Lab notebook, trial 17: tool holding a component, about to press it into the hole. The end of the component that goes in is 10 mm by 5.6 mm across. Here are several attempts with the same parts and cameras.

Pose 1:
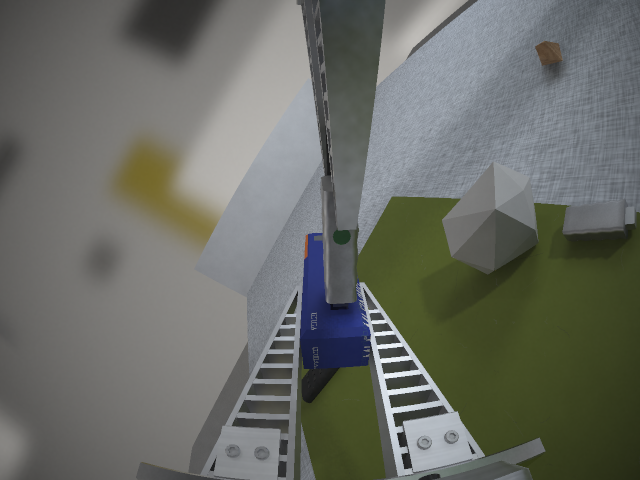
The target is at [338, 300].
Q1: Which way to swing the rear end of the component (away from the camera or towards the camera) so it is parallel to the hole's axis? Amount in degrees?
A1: 0 degrees

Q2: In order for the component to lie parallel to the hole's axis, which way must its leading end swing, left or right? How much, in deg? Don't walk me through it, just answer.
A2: 0 degrees

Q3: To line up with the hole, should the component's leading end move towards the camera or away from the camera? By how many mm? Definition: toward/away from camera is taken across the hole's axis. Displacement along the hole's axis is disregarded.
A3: 0.0 mm

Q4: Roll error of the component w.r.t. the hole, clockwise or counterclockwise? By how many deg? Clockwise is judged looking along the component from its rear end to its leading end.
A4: counterclockwise, 1 degree
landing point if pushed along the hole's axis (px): [339, 300]

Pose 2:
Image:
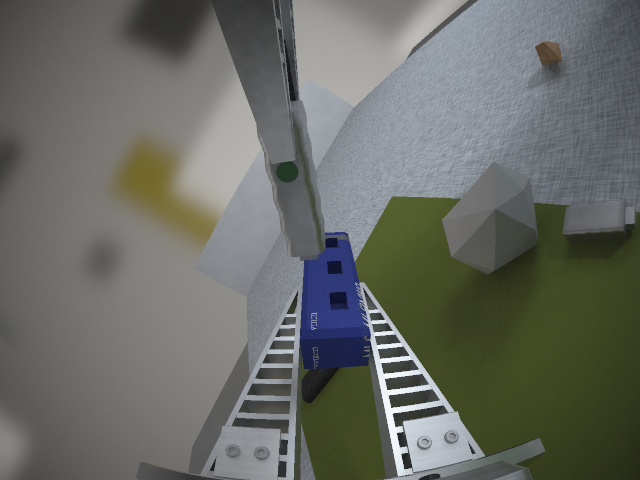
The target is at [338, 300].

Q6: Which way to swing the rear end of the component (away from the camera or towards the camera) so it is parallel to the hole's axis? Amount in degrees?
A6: away, 9 degrees

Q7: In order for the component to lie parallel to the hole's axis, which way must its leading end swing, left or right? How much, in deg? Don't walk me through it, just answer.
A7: left, 6 degrees

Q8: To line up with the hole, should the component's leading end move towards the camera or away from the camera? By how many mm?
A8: away, 6.2 mm

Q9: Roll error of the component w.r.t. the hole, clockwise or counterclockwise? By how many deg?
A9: clockwise, 2 degrees
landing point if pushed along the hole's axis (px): [314, 312]

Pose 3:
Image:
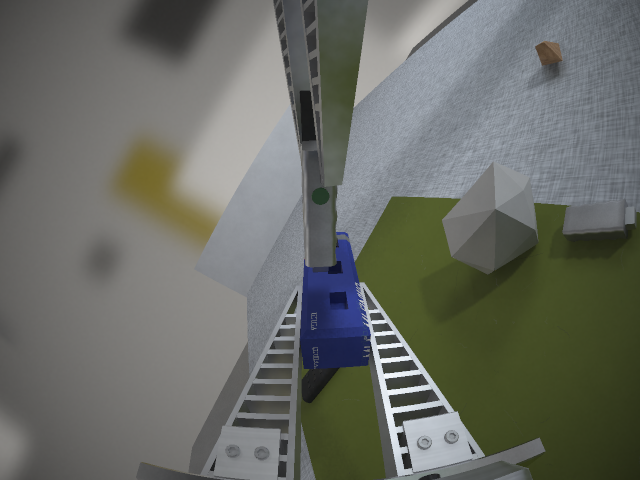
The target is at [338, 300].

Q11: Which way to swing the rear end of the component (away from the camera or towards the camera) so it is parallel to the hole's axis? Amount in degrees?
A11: away, 2 degrees

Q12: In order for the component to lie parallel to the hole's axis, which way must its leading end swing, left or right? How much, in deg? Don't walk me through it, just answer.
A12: right, 2 degrees

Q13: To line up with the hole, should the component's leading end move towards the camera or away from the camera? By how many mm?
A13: towards, 6.8 mm

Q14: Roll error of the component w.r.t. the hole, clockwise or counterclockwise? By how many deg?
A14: counterclockwise, 3 degrees
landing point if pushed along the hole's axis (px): [320, 290]

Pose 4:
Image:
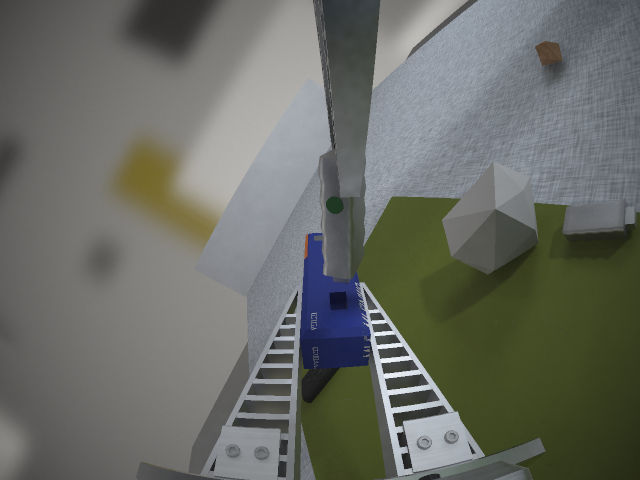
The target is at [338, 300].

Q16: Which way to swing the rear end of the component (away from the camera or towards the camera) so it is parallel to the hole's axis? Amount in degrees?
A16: 0 degrees

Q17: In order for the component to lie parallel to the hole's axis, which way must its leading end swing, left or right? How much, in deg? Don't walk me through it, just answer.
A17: 0 degrees

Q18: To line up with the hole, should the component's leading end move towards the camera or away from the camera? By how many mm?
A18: towards, 2.2 mm

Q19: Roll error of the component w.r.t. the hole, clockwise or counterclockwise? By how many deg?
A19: clockwise, 22 degrees
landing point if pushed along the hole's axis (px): [344, 296]

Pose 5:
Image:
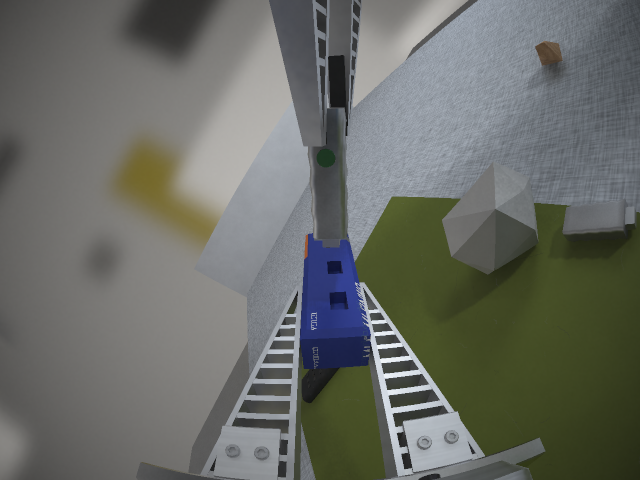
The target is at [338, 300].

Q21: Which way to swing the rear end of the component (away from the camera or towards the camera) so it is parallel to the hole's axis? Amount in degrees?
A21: 0 degrees

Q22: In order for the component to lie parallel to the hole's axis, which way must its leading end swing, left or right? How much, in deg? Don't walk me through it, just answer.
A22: left, 1 degree

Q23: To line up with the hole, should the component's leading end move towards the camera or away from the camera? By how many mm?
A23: towards, 3.2 mm

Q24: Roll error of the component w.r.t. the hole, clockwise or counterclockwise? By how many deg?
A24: clockwise, 7 degrees
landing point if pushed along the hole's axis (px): [333, 295]
